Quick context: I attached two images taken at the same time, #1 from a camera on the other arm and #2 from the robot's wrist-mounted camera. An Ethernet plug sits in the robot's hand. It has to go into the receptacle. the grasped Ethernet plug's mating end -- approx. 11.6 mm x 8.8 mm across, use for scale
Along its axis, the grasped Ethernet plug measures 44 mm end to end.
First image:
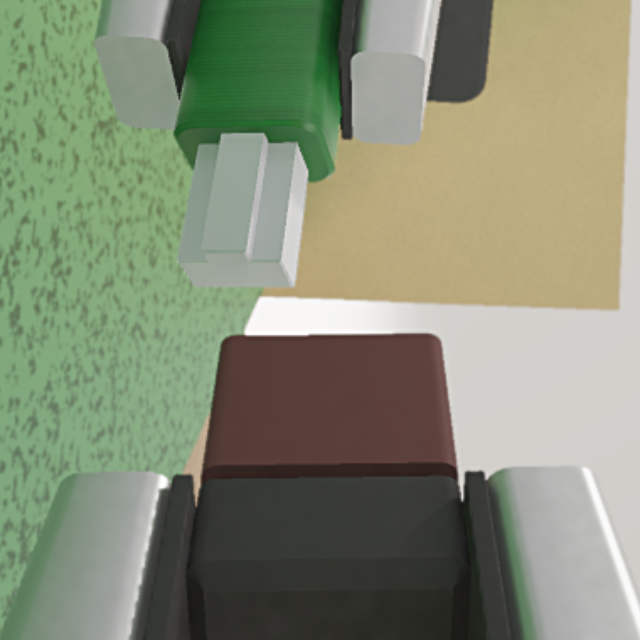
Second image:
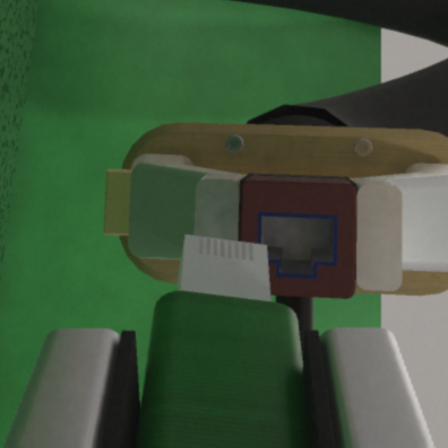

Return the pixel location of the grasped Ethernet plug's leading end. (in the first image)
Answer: [236, 275]

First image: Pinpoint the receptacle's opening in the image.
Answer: [332, 416]

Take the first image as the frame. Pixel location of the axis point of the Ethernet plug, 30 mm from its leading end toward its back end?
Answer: [270, 52]

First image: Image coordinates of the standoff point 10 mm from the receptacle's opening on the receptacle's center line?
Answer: [332, 346]

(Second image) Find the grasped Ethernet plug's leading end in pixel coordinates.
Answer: [222, 257]

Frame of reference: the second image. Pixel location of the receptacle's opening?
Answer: [297, 238]

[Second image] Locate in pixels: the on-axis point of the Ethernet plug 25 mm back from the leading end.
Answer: [220, 401]

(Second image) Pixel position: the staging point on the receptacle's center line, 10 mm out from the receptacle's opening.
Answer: [297, 247]

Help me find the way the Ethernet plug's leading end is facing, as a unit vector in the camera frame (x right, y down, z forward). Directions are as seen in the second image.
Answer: [0.00, -0.39, 0.92]

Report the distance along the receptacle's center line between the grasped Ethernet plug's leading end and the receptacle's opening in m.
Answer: 0.022 m

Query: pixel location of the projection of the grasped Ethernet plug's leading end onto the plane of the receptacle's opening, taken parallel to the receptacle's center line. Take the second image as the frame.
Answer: [234, 237]

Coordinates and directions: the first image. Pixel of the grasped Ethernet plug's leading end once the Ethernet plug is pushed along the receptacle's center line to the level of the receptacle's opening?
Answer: [215, 416]

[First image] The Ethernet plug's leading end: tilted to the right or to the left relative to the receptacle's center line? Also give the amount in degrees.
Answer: Left, 2.7°

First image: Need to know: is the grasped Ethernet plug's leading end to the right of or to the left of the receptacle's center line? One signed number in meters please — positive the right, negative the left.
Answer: -0.011

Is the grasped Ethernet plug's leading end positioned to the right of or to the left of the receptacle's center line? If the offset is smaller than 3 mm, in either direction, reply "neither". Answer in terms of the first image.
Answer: Left

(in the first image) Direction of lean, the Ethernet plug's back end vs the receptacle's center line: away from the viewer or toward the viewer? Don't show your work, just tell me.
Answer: Toward

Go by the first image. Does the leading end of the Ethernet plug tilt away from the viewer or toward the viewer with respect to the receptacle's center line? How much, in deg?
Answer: Away, 30.6°

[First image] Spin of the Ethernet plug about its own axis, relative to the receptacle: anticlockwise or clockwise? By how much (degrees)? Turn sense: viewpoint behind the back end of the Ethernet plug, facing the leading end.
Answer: Clockwise, 8.7°

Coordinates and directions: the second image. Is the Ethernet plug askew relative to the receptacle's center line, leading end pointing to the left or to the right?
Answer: Left

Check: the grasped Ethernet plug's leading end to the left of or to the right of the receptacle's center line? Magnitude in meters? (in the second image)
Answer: Left, 0.011 m
